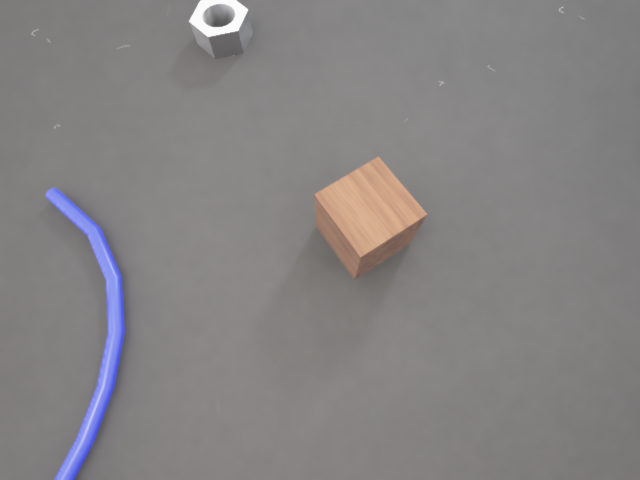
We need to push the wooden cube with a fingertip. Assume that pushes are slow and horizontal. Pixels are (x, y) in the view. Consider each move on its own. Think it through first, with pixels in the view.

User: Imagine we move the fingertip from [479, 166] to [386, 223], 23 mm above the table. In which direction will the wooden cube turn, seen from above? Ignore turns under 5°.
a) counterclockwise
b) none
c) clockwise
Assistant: Center of mass: [366, 220]
Looking along the push, its line passes 8 mm left of the center of mass.
Pushing on the left turns it clockwise.
Answer: c

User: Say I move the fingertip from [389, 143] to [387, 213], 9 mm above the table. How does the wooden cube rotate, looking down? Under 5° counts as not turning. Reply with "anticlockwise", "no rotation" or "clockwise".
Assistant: Center of mass: [366, 220]
Looking along the push, its line passes 11 mm left of the center of mass.
Pushing on the left turns it clockwise.
Answer: clockwise
